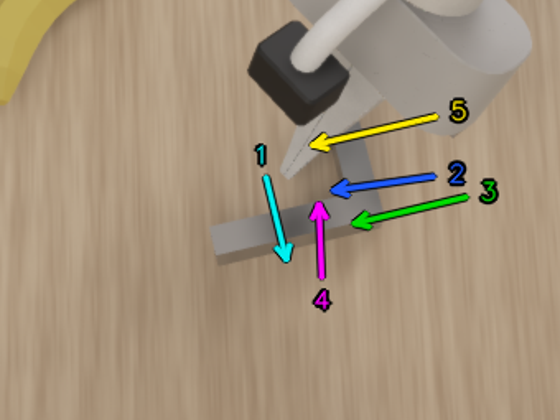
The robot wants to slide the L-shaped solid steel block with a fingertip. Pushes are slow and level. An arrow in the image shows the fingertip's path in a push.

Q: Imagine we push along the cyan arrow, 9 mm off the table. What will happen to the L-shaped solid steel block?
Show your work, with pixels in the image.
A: The push goes from (266, 177) to (286, 259).
In the image, it goes mostly down.
The center of mass is at (317, 192).
The push's line passes left of the center of mass.
Pushing down, left of the center of mass, turns it counterclockwise.
Answer: It slides, and turns counterclockwise by about 20° (seen from above).
